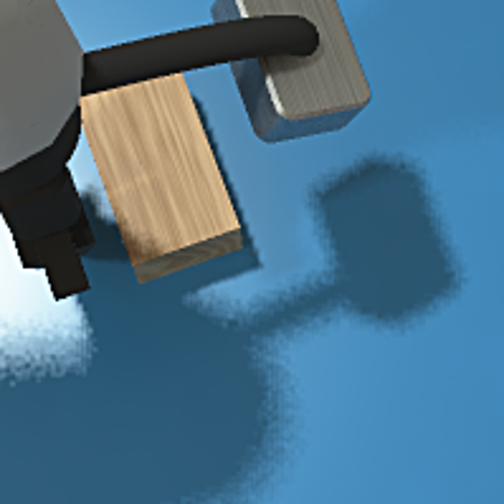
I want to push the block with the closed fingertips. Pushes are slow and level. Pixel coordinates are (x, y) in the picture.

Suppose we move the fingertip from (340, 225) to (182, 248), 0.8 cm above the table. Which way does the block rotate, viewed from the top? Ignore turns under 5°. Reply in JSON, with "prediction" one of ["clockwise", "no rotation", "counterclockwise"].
{"prediction": "clockwise"}
